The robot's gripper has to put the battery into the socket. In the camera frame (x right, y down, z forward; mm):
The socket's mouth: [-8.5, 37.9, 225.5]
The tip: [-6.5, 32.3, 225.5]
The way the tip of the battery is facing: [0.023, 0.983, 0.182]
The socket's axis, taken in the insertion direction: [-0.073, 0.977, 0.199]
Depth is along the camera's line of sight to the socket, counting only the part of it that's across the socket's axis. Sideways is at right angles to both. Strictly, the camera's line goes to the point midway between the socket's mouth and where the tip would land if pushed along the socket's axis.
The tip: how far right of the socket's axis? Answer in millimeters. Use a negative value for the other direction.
2
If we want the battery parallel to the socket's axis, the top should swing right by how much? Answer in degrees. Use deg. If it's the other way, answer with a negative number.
5
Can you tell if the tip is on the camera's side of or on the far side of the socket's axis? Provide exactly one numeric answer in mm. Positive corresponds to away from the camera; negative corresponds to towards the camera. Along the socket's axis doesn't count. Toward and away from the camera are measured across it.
1
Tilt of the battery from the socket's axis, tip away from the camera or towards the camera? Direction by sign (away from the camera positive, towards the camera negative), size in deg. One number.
-1
